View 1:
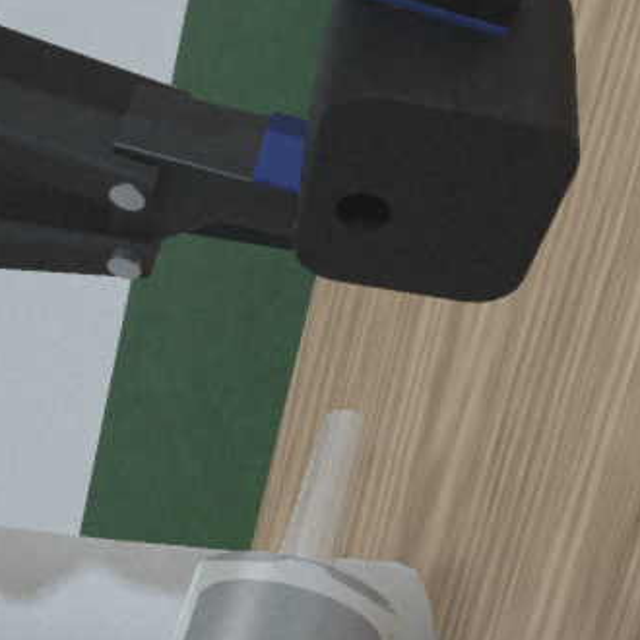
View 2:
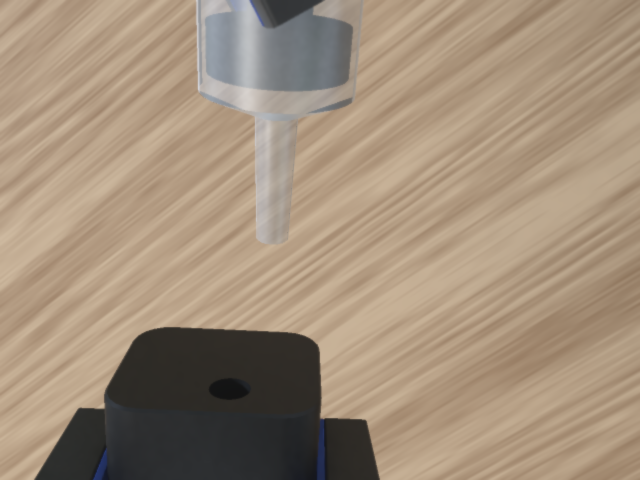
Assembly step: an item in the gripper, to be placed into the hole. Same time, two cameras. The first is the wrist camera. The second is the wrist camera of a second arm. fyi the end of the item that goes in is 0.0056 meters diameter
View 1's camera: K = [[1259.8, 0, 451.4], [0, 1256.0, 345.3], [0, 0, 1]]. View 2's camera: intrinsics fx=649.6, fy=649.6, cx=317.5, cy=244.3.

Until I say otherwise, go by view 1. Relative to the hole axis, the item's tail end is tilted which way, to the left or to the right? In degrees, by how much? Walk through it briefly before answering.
Leading end at (347, 421)
20 mm back along its center line: (297, 596)
If it were straight, that would be at (332, 603)
The difference has a component of 36.0 px to the left
At about 10.63 px/mm, that's 36.0 / 10.63 = 3.4 mm
Its tail end leans asin(3.4 / 20) = 10° that way, so its leading end points to the right
Answer: Left, 10 deg
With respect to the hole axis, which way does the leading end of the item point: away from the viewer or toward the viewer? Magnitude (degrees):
Away, 1 deg
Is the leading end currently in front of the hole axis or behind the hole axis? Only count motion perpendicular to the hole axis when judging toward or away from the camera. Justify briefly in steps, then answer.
View 1: leading end at (347, 421), hole at (362, 212)
View 2: leading end at (272, 237), hole at (229, 388)
Let g be the gap along the axis, d the offset away from view 1's camera, and s the offset to the right in view 1
s ≈ 0.2 mm
In view 1 it looks 21.7 mm out along the axis: 0.77 g + 0.64 d = 21.7
In view 2 it looks 5.5 mm across the axis (right is positive): 1.0 d - 0.03 s = 5.5
Solving: g = 23.6 mm, d = 5.5 mm
Answer: Behind
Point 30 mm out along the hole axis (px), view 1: (343, 448)
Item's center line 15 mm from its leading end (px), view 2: (275, 133)
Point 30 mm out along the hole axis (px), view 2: (233, 192)
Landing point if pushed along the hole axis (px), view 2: (266, 387)
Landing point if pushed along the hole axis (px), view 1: (361, 243)
